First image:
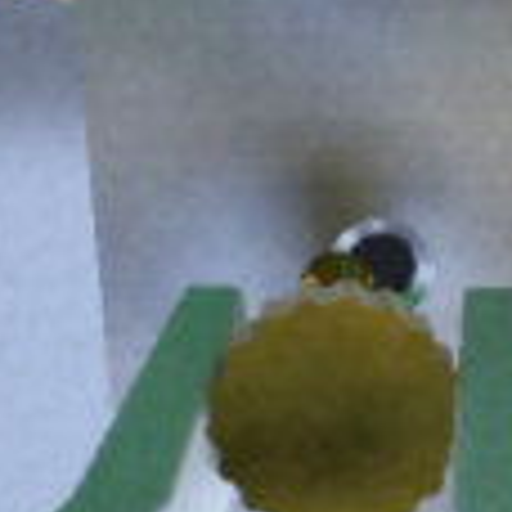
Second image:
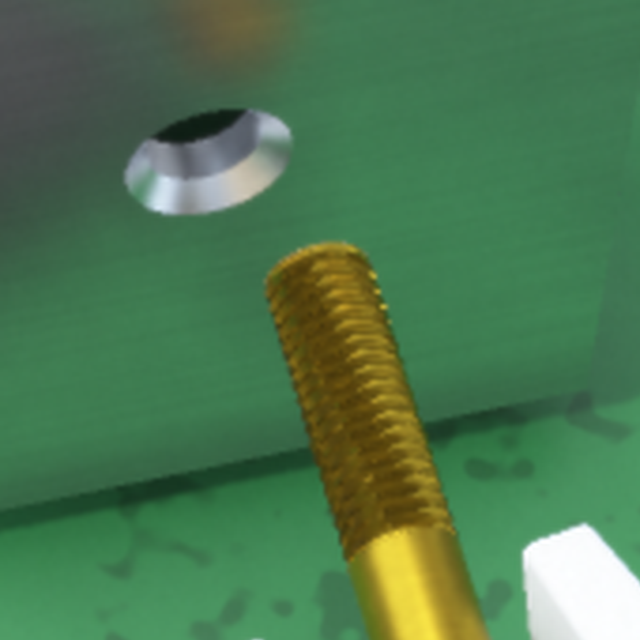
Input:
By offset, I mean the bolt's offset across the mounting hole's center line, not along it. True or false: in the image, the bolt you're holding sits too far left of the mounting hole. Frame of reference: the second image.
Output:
False
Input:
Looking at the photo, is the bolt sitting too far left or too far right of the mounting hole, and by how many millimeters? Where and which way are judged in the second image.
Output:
Too far right, 5.0 mm
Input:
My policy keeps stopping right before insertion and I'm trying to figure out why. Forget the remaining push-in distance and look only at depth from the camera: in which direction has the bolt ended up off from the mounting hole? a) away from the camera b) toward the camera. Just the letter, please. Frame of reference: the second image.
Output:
a
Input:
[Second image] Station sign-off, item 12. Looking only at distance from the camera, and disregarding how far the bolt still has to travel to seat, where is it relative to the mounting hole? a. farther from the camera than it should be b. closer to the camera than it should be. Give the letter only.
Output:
a
